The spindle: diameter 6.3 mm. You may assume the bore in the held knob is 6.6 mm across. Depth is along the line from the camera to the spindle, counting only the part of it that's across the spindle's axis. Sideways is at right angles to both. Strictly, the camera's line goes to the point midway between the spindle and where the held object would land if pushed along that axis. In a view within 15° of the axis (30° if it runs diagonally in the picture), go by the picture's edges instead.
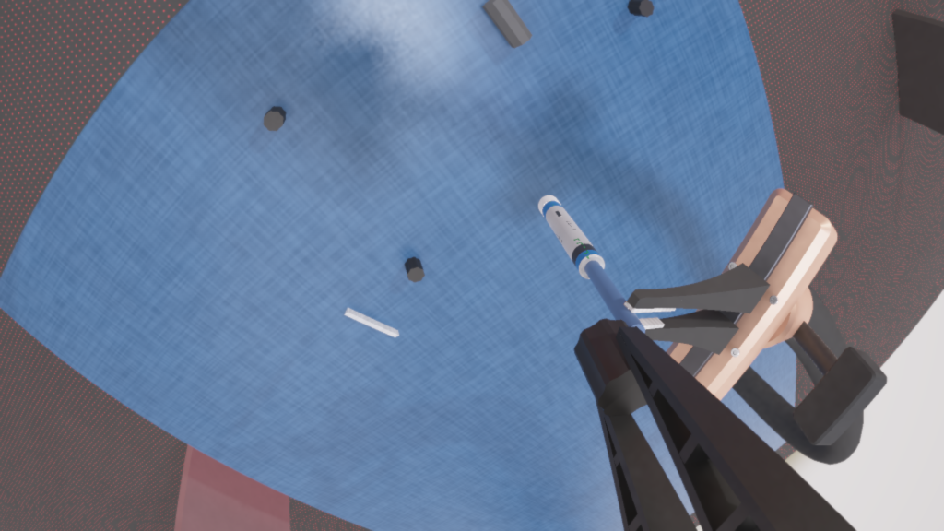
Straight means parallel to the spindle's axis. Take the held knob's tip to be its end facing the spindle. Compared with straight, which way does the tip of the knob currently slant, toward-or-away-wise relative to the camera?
Toward the camera
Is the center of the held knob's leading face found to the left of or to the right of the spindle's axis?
left
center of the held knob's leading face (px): (602, 342)
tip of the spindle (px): (635, 333)
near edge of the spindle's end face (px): (632, 326)
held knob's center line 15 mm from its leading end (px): (621, 376)
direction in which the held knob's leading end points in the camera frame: [-0.13, -0.49, 0.86]
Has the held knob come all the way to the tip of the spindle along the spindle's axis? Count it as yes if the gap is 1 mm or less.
yes
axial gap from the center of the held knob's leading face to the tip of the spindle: 0.8 mm
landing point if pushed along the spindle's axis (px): (601, 340)
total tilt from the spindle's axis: 5°
